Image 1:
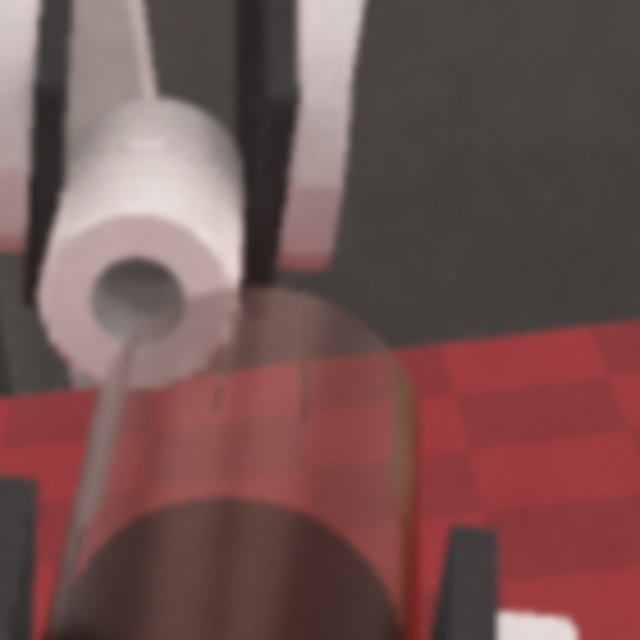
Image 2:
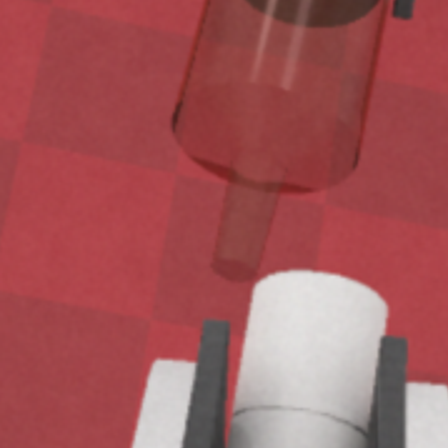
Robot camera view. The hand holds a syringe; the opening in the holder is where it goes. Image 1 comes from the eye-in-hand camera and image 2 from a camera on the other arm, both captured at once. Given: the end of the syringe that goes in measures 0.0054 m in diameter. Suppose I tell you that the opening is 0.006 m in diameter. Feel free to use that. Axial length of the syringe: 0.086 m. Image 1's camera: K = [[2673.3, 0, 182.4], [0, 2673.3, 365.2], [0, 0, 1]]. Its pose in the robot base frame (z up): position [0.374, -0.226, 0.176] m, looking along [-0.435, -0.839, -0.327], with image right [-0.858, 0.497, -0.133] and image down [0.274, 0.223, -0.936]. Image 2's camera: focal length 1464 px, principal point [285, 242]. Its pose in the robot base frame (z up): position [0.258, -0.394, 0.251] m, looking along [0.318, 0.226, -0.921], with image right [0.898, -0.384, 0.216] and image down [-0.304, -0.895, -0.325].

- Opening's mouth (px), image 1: [137, 301]
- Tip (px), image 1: [271, 317]
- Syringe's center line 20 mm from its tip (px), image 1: [251, 479]
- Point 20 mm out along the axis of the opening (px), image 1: [116, 429]
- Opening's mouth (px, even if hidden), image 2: [321, 297]
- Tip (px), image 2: [234, 270]
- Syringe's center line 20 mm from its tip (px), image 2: [274, 98]
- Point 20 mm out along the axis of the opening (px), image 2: [350, 111]
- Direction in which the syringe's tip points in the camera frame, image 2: [-0.19, 0.85, -0.49]
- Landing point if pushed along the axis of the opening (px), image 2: [231, 283]
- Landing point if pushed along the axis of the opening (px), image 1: [271, 309]
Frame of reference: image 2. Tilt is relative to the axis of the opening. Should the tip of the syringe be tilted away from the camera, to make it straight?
Yes
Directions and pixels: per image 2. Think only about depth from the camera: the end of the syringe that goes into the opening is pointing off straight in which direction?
Toward the camera
